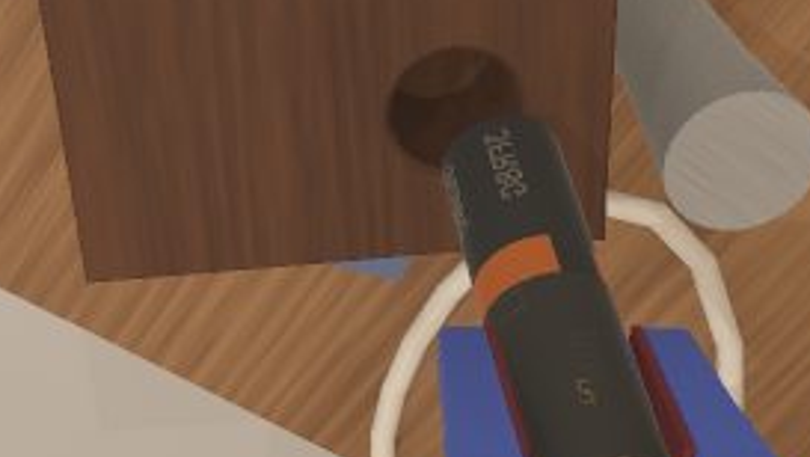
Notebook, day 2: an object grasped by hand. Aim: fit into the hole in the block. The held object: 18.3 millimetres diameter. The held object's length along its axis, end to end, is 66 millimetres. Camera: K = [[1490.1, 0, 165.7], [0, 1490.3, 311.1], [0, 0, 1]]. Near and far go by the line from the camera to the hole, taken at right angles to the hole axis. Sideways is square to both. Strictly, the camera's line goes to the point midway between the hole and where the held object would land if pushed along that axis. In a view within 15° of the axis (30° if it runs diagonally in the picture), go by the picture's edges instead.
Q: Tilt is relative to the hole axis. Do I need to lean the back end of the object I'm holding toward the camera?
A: Yes.

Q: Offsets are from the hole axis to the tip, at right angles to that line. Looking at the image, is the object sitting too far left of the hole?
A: No

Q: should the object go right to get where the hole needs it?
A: no

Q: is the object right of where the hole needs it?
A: yes

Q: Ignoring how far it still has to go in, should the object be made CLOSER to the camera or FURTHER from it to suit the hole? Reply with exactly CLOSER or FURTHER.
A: CLOSER

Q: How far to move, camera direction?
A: 5.6 mm toward the camera.
